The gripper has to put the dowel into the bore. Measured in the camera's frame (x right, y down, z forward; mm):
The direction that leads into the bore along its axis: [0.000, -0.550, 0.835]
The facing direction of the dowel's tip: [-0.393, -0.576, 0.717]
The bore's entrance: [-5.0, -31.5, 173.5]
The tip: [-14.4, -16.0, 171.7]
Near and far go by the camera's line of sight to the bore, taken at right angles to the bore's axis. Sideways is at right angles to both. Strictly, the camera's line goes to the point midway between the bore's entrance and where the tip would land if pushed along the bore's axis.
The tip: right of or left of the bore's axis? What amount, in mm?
Left, 7.8 mm
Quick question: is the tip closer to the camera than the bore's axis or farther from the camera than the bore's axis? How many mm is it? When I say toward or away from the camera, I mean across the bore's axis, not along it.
Farther, 13.1 mm
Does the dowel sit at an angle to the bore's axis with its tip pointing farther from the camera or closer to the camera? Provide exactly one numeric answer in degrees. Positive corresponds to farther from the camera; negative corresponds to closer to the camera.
-2
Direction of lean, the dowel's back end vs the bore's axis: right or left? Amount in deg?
Right, 24 deg
